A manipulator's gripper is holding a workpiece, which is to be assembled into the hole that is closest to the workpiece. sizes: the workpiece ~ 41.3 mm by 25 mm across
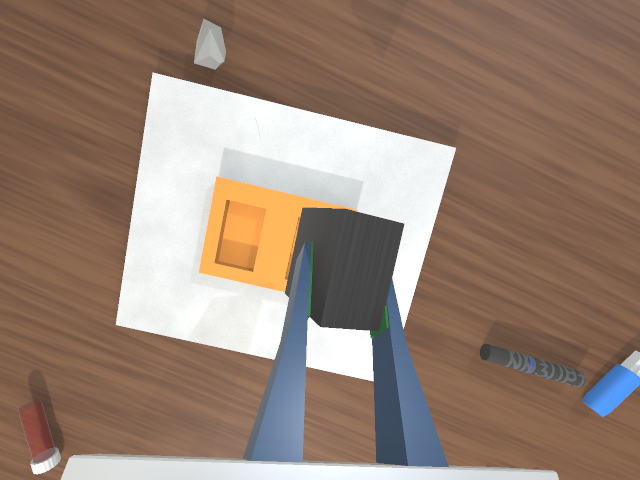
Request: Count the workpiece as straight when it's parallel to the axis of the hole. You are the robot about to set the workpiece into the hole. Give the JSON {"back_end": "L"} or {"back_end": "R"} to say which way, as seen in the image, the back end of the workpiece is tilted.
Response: {"back_end": "R"}
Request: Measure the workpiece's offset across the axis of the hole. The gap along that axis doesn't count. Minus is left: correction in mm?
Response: -4.2 mm
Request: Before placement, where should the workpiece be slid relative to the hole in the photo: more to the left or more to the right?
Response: It should be slid more to the left.
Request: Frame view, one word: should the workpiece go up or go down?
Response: down
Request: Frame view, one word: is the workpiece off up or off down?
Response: up
